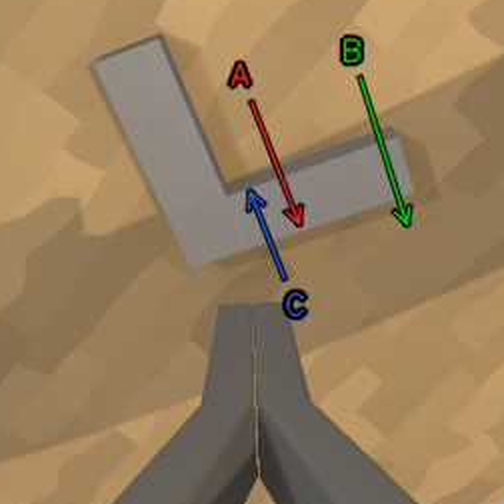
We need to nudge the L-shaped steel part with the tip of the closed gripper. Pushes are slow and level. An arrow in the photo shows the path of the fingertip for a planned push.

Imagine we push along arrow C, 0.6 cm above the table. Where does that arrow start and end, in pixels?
From [284, 278] to [250, 192]

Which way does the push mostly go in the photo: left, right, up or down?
up

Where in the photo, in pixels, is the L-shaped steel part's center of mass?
[239, 170]

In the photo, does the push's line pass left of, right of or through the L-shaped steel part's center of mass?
Through it

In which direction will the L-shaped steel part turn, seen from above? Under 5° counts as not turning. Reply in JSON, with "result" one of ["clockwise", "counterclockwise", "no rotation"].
{"result": "no rotation"}
